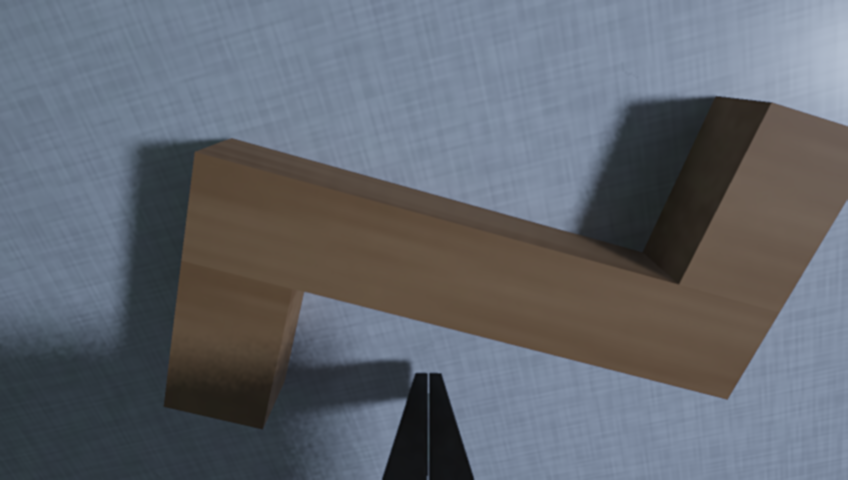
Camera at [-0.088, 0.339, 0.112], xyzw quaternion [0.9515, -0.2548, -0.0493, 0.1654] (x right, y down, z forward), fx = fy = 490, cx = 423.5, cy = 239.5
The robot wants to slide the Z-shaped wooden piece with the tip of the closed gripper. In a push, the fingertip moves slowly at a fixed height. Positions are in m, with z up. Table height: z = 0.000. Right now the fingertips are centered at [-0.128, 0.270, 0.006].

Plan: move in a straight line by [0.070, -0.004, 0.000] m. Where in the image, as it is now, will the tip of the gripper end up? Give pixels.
[697, 278]

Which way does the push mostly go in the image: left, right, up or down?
right

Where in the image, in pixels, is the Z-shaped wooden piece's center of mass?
[480, 269]

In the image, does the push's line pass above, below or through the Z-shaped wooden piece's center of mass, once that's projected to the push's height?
Below it

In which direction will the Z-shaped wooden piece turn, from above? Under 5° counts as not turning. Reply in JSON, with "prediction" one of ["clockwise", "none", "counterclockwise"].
{"prediction": "counterclockwise"}
